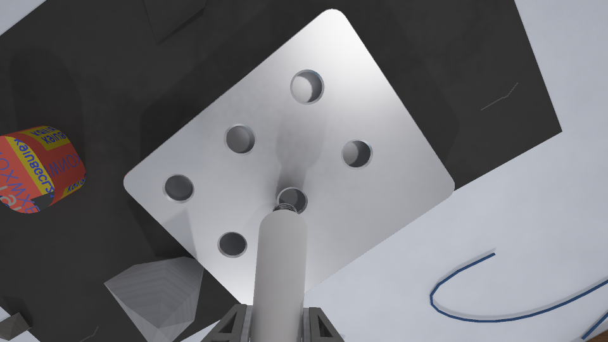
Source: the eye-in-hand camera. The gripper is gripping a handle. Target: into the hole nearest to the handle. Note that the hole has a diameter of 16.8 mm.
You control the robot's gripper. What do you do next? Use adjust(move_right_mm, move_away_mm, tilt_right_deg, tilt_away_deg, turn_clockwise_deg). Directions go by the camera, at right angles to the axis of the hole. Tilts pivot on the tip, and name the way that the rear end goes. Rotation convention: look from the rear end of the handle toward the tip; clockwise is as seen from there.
adjust(4.3, -6.0, 0, -2, 0)
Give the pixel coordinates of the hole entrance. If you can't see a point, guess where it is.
[292, 201]
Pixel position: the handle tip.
[284, 214]
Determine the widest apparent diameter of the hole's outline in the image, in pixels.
27 px
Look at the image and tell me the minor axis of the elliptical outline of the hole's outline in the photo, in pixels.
25 px
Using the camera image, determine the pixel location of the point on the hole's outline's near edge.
[292, 189]
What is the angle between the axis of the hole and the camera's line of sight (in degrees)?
23°
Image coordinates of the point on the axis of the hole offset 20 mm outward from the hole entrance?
[292, 215]
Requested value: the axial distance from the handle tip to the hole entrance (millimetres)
5.9 mm
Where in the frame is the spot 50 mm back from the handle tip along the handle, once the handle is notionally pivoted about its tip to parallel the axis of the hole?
[281, 258]
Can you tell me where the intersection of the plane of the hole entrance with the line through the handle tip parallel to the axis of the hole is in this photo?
[285, 210]
